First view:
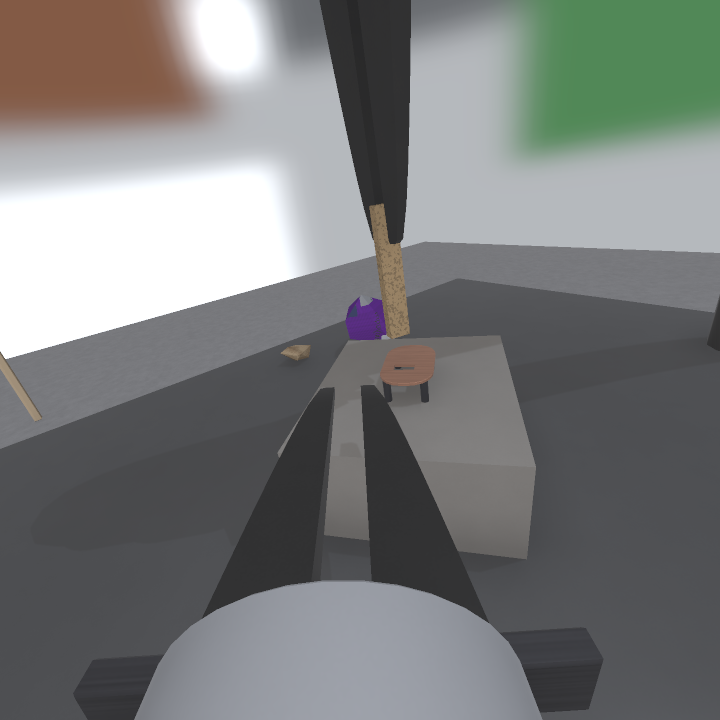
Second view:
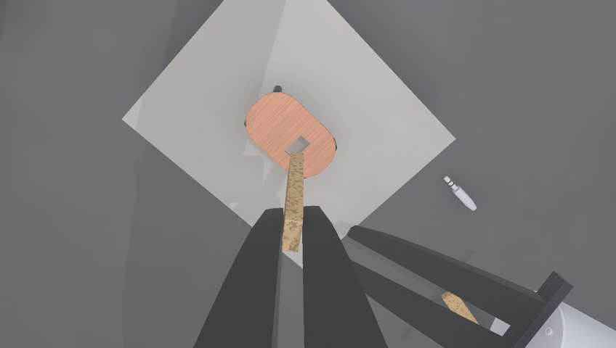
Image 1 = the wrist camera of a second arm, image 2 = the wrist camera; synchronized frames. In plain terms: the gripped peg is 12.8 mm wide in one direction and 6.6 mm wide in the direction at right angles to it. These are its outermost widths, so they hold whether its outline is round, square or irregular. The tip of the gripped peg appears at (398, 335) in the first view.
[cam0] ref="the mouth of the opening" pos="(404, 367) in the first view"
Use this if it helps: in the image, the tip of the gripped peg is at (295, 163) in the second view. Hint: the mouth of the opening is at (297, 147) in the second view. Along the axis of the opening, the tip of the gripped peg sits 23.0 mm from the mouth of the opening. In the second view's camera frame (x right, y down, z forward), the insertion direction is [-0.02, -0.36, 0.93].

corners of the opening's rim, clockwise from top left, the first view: (394, 364), (415, 364), (414, 369), (393, 369)
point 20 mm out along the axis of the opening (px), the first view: (401, 339)
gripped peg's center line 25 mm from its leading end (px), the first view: (393, 296)
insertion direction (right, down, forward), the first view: [0.14, 0.89, 0.43]
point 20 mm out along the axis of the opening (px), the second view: (297, 158)
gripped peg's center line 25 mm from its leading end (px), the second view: (294, 182)
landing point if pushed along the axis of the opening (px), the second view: (296, 149)
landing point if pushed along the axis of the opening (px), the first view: (401, 367)

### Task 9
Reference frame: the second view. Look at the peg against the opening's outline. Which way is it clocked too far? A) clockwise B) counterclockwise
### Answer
B

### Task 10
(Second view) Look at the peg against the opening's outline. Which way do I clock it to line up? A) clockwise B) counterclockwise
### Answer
A

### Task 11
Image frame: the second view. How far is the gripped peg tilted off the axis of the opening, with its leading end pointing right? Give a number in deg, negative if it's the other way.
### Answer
1

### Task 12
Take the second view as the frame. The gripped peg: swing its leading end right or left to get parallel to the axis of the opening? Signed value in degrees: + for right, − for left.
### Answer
-1

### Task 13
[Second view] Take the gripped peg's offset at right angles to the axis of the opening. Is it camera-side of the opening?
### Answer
No.

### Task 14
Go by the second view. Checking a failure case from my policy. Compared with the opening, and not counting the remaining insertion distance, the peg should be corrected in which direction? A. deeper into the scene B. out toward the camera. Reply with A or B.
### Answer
B

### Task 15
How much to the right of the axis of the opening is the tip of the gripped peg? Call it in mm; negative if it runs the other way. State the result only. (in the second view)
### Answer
-0.8

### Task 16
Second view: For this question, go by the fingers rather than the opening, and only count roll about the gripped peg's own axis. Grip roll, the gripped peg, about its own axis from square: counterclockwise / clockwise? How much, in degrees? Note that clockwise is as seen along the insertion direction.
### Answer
clockwise, 12°
